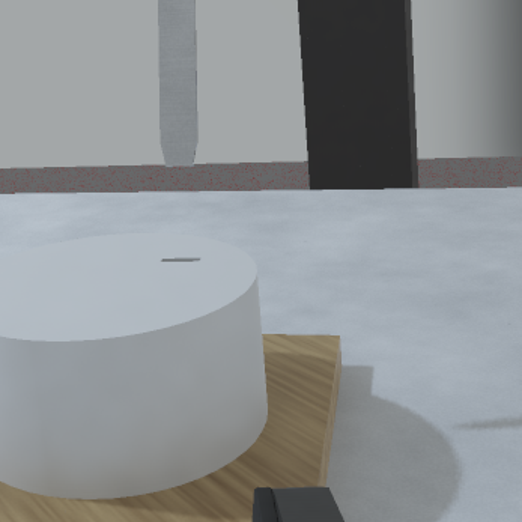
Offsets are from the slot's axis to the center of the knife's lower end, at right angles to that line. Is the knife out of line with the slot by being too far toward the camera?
No

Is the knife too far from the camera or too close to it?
Too far from the camera, by 4.3 mm.

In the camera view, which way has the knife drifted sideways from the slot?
To the right

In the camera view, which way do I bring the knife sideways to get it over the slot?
To the left

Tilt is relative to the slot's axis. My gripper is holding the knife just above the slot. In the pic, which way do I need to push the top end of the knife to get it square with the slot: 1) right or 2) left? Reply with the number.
2

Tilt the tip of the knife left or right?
Right

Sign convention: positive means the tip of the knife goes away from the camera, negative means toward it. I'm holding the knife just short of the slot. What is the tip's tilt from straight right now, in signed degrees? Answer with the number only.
-17

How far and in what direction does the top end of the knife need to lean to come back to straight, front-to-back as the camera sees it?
17° toward the camera
